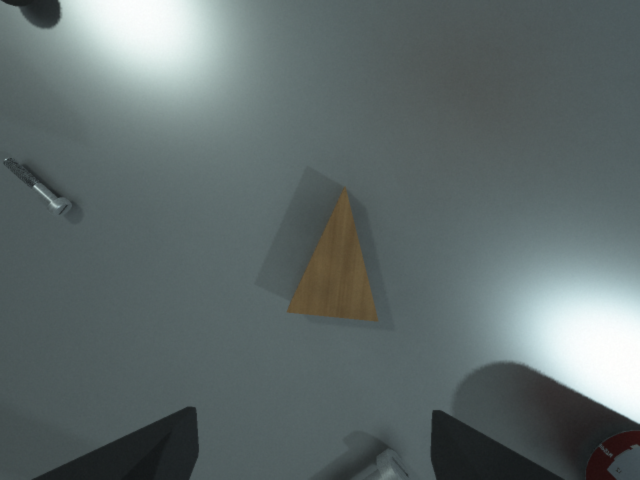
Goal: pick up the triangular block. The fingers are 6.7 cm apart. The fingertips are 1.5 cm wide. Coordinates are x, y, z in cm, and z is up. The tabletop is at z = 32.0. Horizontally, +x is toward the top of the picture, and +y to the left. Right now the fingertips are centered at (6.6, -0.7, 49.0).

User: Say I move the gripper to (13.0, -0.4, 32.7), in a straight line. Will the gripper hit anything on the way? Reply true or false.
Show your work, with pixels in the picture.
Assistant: Path of the gripper's tip: (312, 431) to (320, 199)
Height above the table: 17.0 cm to 0.7 cm
Nothing is in the way.
Answer: false

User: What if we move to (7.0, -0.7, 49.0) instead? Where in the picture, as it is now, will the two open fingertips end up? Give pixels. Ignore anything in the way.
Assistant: (197, 419) and (431, 422)

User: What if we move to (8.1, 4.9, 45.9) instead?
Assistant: (80, 334) and (255, 335)
